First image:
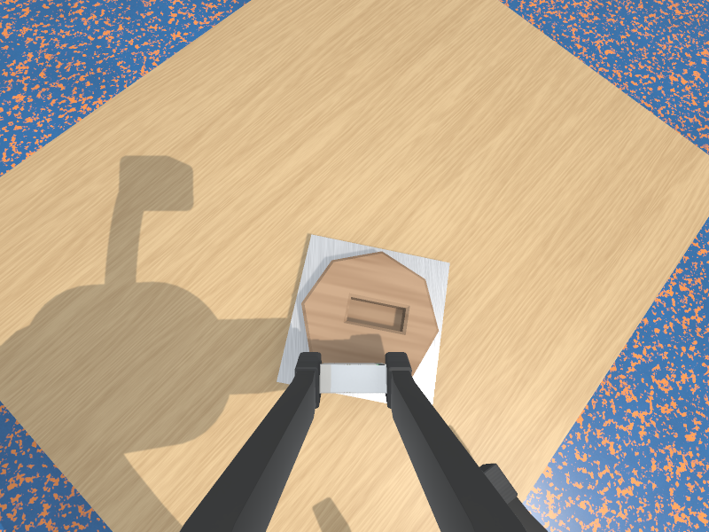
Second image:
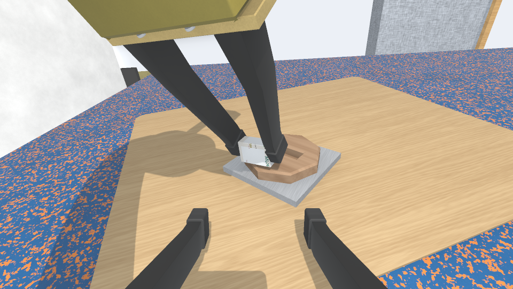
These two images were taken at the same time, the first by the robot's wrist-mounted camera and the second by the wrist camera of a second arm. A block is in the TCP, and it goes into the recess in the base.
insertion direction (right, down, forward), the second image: [0.08, 0.85, 0.52]
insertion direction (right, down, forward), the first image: [-0.07, 0.24, 0.97]
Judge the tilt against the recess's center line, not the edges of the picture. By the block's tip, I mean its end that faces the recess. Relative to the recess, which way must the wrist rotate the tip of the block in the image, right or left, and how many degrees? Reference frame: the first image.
Left, 4 degrees
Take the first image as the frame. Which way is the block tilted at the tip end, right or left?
Right
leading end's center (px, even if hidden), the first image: (353, 375)
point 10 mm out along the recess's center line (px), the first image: (379, 311)
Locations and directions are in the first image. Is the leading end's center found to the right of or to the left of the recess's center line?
left
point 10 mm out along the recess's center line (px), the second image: (286, 141)
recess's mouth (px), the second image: (286, 150)
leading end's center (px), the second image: (258, 161)
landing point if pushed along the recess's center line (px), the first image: (352, 375)
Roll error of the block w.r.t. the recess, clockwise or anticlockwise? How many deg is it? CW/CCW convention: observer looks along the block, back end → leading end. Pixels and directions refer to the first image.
11° anticlockwise
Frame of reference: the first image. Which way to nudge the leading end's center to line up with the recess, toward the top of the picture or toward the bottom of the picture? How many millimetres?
31.2 mm up
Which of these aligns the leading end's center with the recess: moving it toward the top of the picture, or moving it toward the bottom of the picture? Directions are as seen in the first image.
up
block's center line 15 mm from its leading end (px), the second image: (256, 146)
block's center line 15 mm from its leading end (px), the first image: (353, 377)
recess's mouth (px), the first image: (377, 314)
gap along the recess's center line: 3.7 mm
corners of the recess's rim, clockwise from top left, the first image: (351, 296), (406, 307), (403, 331), (346, 320)
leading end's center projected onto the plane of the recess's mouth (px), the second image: (259, 164)
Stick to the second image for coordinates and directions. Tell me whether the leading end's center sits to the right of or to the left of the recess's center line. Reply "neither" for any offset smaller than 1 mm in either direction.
left
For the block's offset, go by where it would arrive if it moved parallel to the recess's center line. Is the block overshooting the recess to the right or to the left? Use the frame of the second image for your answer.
left
